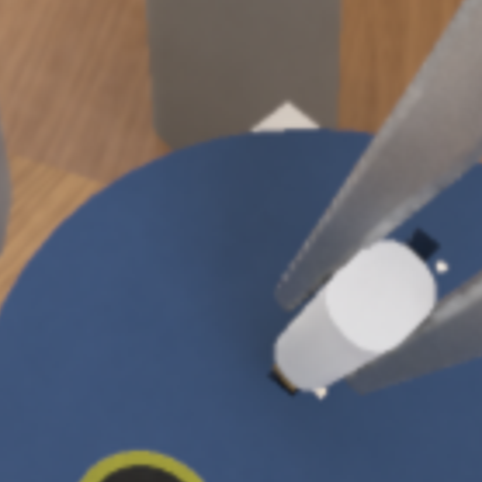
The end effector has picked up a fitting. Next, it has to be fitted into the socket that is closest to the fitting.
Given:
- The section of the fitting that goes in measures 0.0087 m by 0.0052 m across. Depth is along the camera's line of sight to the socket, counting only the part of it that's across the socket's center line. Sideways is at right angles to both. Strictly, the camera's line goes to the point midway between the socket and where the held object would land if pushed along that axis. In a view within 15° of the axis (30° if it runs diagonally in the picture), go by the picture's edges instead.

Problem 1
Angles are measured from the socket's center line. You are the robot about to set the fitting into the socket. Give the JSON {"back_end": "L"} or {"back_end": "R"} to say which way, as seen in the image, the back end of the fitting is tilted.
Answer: {"back_end": "R"}
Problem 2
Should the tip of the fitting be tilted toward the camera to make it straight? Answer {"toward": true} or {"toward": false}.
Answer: {"toward": true}
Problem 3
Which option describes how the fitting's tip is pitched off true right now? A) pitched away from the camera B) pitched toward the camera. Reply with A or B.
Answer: A
